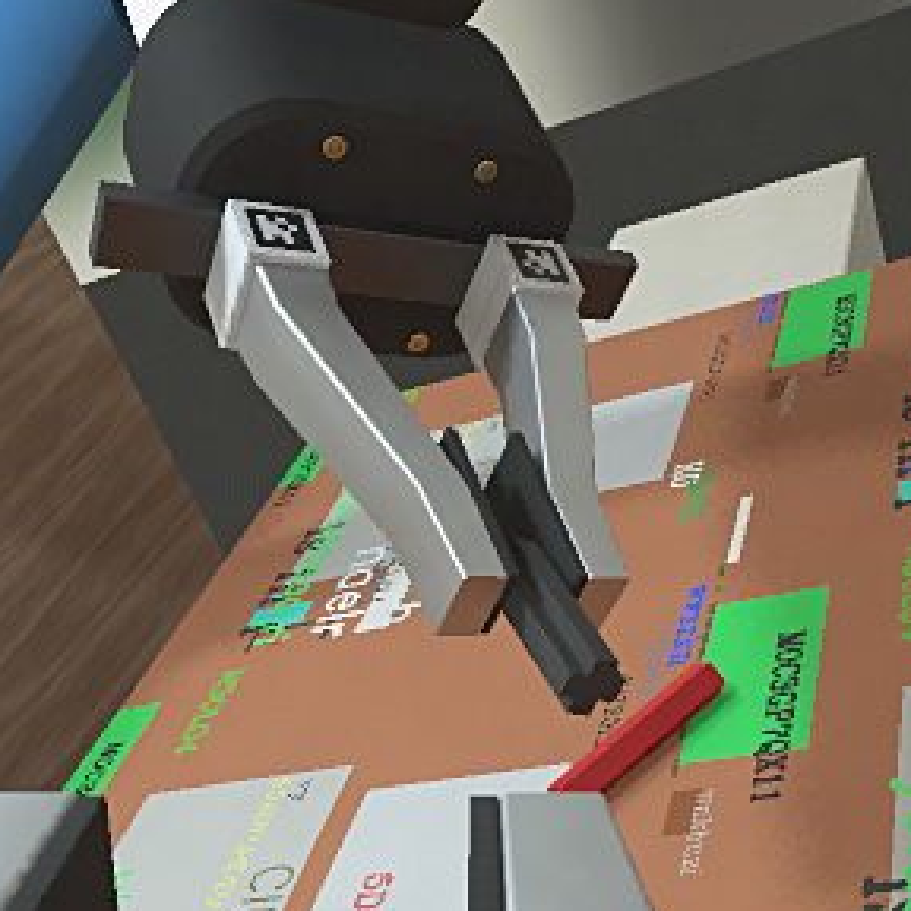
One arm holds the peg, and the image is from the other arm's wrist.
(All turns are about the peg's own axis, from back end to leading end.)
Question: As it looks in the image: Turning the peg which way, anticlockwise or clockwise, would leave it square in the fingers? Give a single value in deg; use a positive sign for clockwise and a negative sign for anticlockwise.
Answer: -9
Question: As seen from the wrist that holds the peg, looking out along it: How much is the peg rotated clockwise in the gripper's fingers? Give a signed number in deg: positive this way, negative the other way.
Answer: -9
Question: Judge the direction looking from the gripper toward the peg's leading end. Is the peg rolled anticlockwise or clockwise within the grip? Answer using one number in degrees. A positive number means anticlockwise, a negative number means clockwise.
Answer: 9
